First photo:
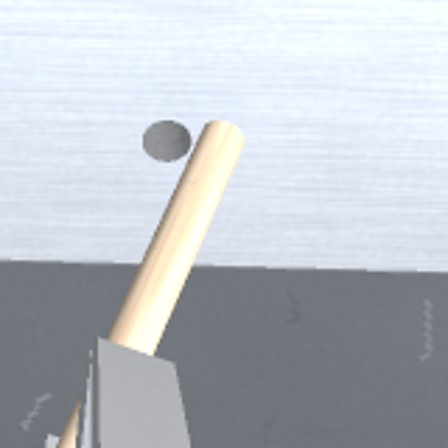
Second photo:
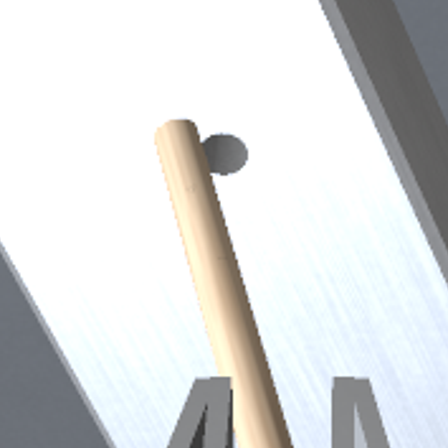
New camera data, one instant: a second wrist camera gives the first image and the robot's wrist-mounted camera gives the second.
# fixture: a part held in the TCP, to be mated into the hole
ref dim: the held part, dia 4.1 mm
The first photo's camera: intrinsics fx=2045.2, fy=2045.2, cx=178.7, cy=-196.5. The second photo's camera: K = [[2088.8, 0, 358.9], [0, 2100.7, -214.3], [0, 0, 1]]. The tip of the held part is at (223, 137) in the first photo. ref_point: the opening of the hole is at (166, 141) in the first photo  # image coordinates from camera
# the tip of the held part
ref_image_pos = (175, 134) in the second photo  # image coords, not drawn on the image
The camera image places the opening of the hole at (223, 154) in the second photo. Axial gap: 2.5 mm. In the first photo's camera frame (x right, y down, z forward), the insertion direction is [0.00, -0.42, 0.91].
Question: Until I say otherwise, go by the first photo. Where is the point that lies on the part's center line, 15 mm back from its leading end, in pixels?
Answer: (170, 254)

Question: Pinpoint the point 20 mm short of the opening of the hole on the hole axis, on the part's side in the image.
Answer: (165, 276)

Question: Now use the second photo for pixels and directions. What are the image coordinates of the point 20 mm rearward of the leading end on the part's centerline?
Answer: (226, 310)

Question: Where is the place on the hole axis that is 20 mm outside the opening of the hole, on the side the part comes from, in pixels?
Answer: (208, 294)

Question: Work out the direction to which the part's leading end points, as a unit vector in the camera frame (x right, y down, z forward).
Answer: [-0.28, -0.60, 0.75]

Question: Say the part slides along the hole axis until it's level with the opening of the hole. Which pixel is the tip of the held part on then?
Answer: (177, 118)

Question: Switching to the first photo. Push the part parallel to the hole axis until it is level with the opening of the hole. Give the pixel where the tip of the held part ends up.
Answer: (222, 121)

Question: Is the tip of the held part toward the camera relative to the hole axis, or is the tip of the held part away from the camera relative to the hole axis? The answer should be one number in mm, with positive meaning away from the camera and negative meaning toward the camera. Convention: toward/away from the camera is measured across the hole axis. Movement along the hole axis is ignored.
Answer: -2.1

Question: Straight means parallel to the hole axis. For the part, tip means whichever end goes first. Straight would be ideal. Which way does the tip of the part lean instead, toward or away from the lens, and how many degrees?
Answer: Toward the lens, 10°

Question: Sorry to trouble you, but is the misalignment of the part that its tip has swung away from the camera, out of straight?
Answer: No

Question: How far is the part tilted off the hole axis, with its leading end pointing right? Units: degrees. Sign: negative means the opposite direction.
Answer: 19

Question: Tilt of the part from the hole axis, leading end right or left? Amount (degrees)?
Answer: 19° right

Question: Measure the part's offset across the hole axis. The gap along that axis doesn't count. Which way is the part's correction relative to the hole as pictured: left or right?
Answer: Left

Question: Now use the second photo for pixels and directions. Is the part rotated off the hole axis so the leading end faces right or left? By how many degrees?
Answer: 18° left

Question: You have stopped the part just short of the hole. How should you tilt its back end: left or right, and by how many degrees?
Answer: Left, 18°
